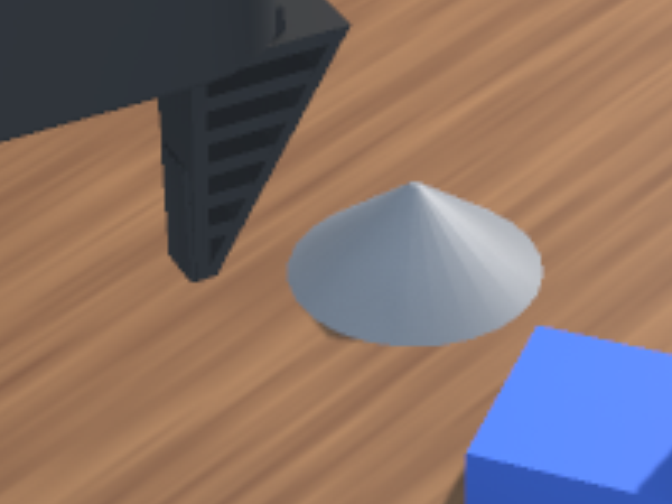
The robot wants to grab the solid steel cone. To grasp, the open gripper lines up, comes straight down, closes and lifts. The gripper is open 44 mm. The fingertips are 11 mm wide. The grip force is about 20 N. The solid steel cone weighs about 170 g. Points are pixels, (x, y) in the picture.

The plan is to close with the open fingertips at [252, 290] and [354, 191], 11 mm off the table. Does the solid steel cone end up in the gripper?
No.
